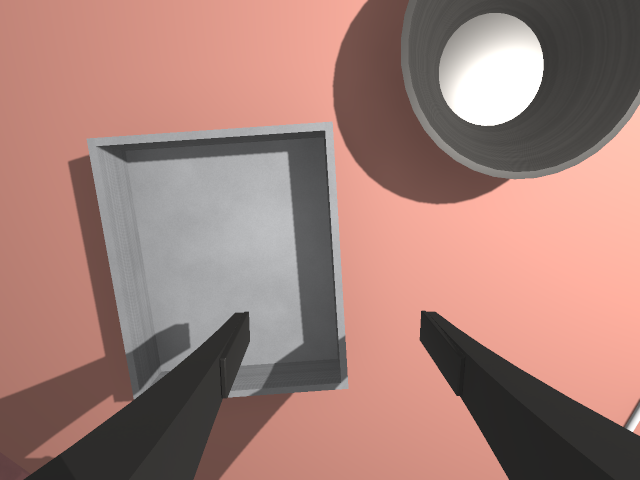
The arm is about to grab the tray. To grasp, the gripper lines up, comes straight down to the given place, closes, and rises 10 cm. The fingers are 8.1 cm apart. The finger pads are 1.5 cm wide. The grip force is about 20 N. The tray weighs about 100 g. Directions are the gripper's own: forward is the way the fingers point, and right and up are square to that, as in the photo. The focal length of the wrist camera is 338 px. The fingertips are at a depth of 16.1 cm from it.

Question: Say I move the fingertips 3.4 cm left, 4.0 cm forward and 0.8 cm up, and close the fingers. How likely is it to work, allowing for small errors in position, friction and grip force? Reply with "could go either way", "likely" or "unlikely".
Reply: could go either way
